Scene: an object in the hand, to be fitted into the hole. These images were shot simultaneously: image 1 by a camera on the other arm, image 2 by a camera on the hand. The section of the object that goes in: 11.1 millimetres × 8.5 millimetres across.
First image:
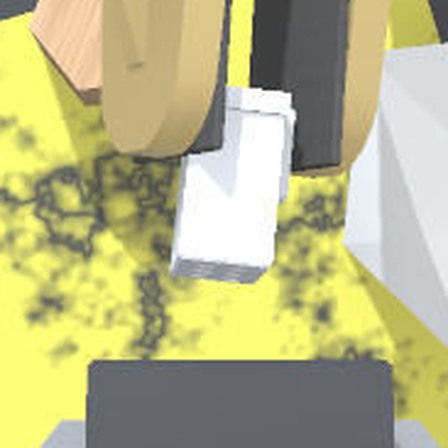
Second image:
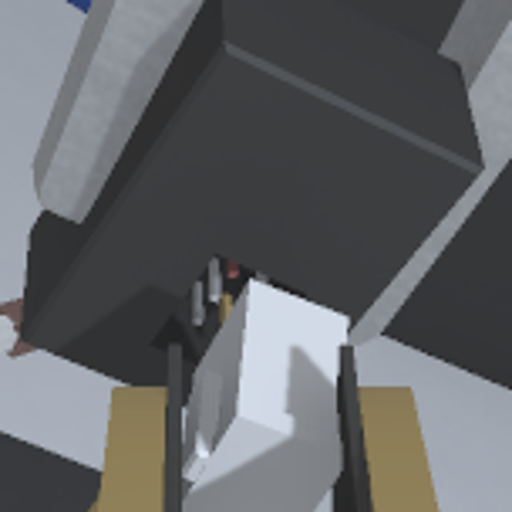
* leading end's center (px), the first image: (218, 272)
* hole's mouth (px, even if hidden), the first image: (218, 372)
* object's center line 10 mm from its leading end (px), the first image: (228, 169)
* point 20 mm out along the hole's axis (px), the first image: (219, 170)
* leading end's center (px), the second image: (270, 342)
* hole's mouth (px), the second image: (227, 320)
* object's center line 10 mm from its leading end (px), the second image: (262, 430)
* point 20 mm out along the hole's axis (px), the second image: (235, 491)
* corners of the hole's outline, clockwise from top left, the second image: (216, 254), (308, 294), (238, 382), (149, 345)
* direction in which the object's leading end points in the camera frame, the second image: [0.08, -0.60, 0.80]
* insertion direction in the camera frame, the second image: [-0.02, -0.60, 0.80]
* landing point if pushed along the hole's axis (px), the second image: (265, 270)
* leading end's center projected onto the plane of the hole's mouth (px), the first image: (218, 369)
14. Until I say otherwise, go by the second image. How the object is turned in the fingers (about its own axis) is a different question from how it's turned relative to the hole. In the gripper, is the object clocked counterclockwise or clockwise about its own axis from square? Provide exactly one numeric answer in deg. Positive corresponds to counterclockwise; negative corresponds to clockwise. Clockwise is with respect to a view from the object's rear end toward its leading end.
-23
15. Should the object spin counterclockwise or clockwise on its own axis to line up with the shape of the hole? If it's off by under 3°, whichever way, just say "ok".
clockwise
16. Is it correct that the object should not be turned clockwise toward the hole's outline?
No
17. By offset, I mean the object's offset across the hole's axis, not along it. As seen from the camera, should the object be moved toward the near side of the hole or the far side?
far
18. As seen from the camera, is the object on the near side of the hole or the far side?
near
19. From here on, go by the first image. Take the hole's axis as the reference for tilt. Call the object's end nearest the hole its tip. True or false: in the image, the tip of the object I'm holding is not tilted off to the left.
False
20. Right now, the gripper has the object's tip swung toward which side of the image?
Left
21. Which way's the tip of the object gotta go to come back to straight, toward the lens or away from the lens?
Away
